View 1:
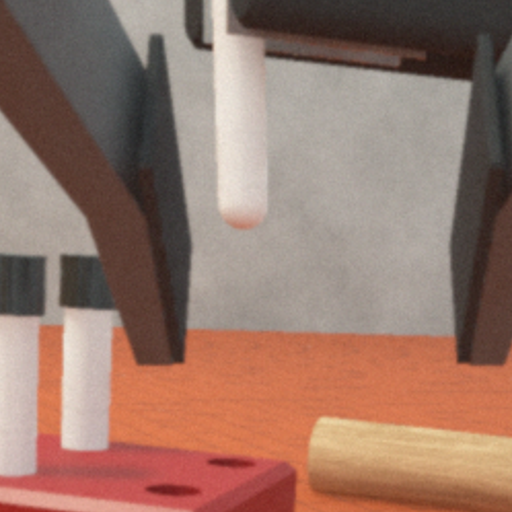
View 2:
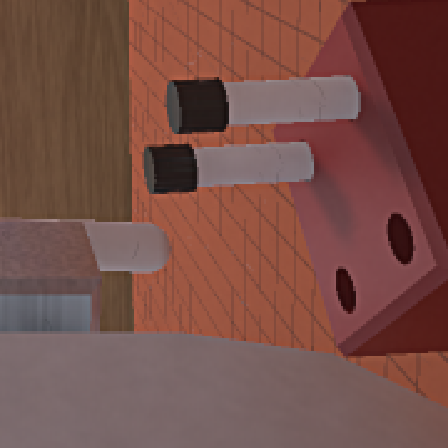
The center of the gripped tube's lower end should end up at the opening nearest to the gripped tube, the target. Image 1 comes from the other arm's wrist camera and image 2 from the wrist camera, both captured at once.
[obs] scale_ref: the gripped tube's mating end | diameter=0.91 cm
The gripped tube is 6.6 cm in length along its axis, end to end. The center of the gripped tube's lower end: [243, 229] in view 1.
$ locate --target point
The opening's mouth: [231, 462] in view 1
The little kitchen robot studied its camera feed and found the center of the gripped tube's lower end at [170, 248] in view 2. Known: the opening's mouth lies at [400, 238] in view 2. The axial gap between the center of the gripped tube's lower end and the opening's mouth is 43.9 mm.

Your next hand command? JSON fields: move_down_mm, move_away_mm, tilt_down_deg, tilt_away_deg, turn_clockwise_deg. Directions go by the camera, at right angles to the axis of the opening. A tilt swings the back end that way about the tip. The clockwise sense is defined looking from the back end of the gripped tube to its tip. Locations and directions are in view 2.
{"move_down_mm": 0.7, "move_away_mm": 0.9, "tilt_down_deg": 5, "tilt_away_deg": -1, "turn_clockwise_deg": 0}
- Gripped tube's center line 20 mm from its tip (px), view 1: [241, 117]
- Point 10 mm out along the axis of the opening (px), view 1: [234, 411]
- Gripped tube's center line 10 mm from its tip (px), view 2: [116, 246]
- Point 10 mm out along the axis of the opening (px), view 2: [347, 241]
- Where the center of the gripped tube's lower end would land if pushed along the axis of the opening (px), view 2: [401, 234]
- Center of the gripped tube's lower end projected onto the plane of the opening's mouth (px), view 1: [231, 461]
